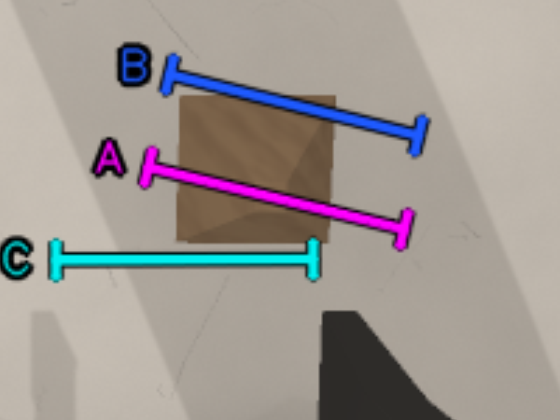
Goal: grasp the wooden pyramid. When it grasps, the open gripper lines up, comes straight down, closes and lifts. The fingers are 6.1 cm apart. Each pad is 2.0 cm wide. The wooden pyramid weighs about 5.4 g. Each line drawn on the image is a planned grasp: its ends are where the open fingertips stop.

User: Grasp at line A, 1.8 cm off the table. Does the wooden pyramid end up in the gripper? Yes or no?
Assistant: No
